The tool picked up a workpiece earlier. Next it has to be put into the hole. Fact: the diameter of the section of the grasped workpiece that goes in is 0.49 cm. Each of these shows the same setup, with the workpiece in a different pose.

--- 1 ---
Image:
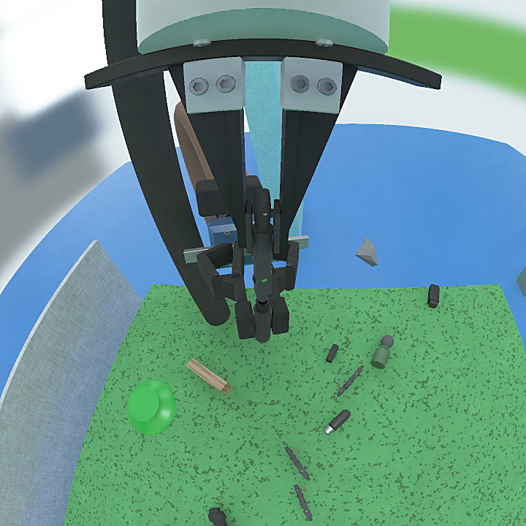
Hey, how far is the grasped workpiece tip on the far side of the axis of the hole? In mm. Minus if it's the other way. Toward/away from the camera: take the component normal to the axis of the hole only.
0
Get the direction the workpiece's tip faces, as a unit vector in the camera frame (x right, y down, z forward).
[0.00, 0.74, 0.67]

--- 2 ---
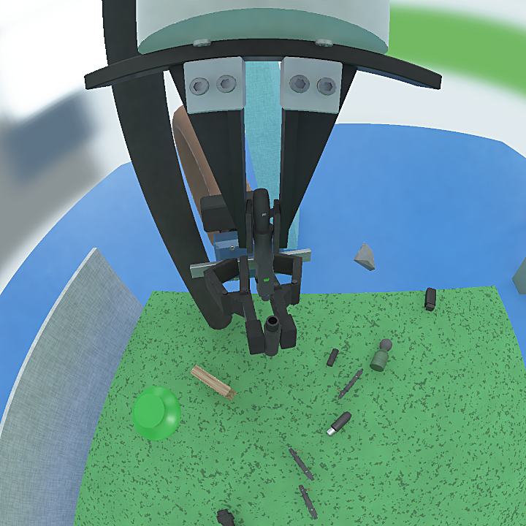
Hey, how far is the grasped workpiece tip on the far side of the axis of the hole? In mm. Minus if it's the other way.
+4
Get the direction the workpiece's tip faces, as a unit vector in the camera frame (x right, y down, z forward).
[0.04, 0.73, 0.68]

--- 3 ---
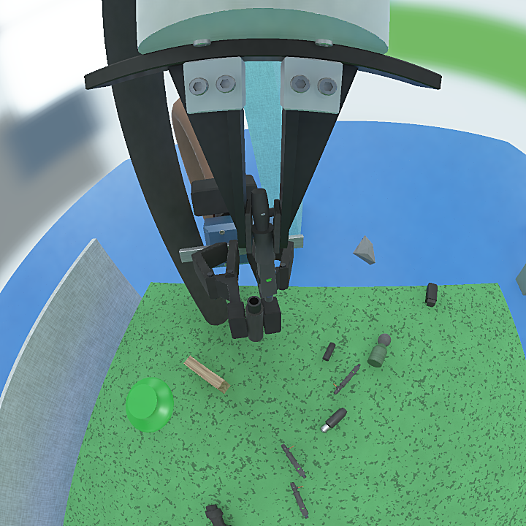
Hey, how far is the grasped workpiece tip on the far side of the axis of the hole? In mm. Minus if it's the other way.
-1
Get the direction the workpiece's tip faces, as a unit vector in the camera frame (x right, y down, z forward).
[0.08, 0.74, 0.67]

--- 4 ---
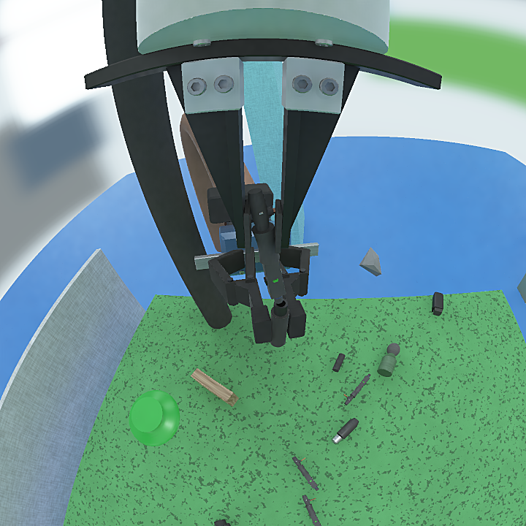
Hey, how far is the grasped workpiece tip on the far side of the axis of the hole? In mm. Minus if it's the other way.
-1
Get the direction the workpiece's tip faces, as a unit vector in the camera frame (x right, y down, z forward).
[0.19, 0.76, 0.63]
